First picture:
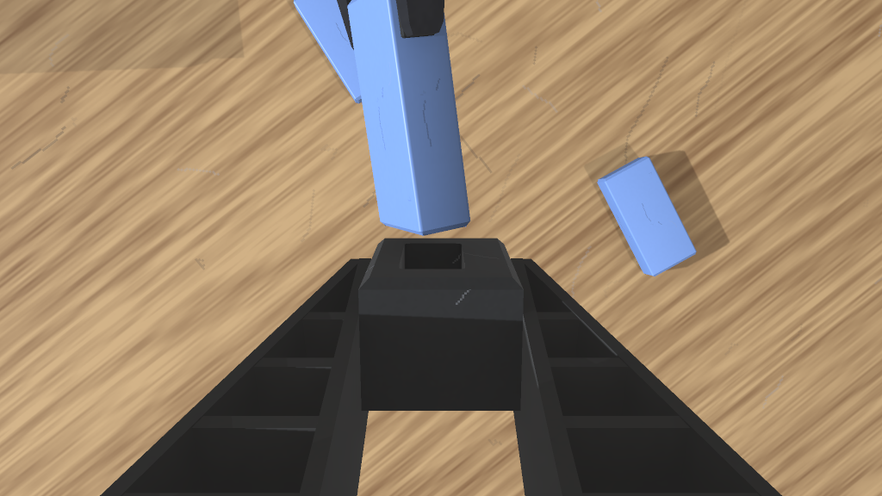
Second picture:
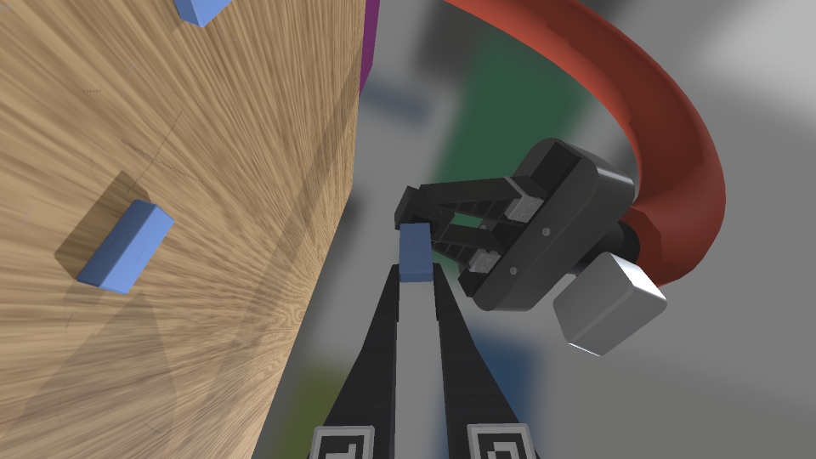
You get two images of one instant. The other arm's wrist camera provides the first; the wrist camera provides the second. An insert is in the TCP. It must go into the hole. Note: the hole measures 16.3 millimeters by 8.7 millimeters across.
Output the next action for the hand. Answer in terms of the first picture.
Swing the insert's tail end 8° right, pivoting on its leading end. Turn it 26° clockwise, as seen from its tail end. Move the insert 0.12 cm right and 0.52 cm closer to the camera. Then guide it straight in.
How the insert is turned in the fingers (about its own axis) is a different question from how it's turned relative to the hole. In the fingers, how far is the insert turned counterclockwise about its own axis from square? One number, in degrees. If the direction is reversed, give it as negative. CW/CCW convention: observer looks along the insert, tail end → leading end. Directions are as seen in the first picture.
0
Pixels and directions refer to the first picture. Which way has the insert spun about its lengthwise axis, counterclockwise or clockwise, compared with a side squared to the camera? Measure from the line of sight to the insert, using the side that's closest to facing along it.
Counterclockwise
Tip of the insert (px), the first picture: (423, 226)
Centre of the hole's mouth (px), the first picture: (432, 255)
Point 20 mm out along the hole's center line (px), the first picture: (432, 110)
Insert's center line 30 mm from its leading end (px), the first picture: (394, 15)
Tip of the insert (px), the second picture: (414, 227)
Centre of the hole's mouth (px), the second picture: (424, 225)
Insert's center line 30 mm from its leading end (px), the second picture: (416, 271)
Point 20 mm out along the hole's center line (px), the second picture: (428, 248)
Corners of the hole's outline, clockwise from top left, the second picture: (413, 214), (440, 223), (433, 235), (407, 227)
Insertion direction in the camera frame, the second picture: [-0.06, -0.59, 0.81]
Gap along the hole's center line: 0.32 cm
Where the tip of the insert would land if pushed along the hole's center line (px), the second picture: (414, 224)
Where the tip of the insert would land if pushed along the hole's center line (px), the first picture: (424, 247)
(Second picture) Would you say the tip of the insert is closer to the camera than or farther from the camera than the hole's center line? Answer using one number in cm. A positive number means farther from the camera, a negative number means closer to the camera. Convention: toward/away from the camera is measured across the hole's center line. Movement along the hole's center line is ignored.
-0.16
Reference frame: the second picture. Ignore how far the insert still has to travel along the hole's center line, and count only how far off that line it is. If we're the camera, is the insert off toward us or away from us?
toward us
